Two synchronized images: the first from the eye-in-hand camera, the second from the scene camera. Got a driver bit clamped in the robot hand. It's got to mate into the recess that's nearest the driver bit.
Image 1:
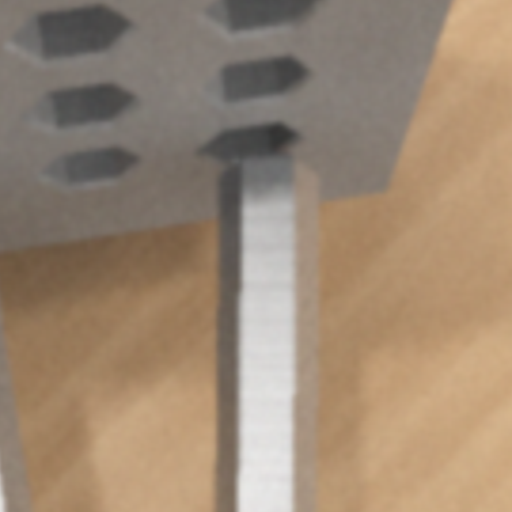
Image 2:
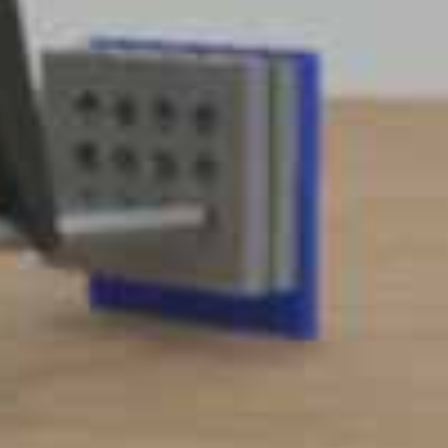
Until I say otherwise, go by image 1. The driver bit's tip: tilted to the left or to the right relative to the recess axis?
Right
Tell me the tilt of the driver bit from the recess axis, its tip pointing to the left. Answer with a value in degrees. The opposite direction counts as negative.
-10
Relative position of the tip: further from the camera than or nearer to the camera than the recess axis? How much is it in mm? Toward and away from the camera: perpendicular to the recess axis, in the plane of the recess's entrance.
Nearer, 0.3 mm
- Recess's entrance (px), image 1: (249, 145)
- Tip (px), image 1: (268, 168)
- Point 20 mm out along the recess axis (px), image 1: (289, 374)
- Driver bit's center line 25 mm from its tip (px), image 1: (266, 460)
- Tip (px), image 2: (199, 220)
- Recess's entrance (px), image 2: (203, 221)
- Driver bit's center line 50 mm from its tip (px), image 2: (21, 234)
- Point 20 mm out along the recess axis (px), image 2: (143, 229)
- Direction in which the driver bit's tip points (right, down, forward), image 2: [0.82, -0.07, 0.57]
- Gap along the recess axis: 2.4 mm
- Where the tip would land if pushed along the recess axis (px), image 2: (206, 220)
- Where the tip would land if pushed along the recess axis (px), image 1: (263, 141)
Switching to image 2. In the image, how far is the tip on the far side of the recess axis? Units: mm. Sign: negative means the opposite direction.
-1.3
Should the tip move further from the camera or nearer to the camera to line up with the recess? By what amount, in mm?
Further, 1.3 mm
